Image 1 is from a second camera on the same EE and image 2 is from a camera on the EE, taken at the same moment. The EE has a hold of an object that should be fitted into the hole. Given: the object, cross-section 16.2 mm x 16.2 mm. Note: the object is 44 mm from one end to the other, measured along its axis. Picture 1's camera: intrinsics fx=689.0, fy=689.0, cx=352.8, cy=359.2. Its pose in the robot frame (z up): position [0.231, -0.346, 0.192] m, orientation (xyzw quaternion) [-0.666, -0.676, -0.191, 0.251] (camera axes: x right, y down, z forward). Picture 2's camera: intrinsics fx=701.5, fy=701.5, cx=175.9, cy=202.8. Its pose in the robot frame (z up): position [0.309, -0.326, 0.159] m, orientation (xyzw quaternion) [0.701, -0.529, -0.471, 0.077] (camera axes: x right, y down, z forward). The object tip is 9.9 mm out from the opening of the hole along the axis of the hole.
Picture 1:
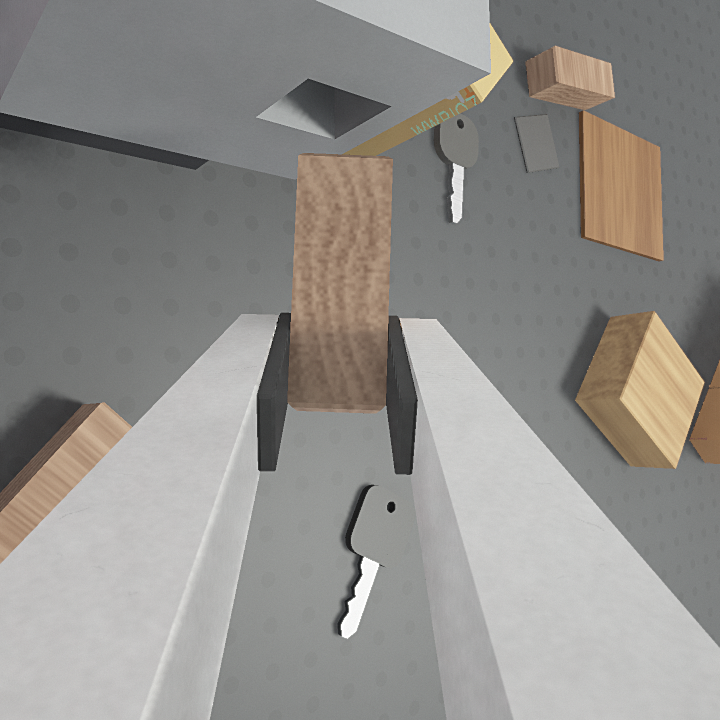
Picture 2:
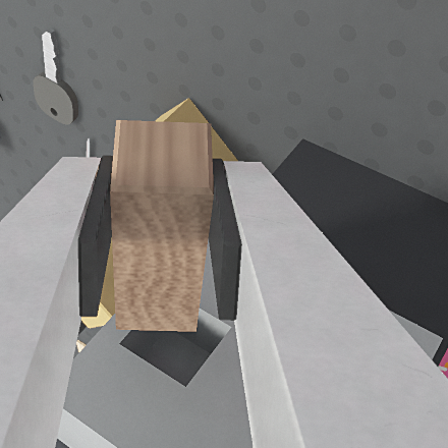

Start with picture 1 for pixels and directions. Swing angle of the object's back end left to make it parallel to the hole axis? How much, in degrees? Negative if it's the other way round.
-3
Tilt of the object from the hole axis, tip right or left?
Right
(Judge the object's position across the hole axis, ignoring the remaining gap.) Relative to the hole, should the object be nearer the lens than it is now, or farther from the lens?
Nearer
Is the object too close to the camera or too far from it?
Too far
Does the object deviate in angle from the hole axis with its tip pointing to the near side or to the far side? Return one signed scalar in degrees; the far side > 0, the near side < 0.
2
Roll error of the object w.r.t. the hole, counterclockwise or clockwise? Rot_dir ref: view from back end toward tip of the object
Counterclockwise
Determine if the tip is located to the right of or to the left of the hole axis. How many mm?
Right, 3.9 mm
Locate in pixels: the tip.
(345, 170)
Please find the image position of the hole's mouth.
(322, 111)
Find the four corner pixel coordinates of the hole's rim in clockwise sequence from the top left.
(255, 117), (308, 78), (391, 106), (334, 139)
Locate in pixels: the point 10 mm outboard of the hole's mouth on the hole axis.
(323, 166)
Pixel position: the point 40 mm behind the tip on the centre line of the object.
(337, 389)
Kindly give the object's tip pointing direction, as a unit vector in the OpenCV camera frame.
[0.03, -0.99, 0.12]
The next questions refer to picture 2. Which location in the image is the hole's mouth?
(175, 335)
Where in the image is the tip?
(156, 298)
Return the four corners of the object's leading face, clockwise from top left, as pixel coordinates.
(124, 268), (191, 270), (192, 330), (120, 328)
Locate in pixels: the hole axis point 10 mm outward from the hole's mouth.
(175, 309)
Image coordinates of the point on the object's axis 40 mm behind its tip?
(162, 168)
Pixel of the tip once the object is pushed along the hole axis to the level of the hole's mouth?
(158, 324)
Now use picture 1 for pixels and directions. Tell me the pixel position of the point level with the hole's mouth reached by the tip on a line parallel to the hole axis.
(344, 118)
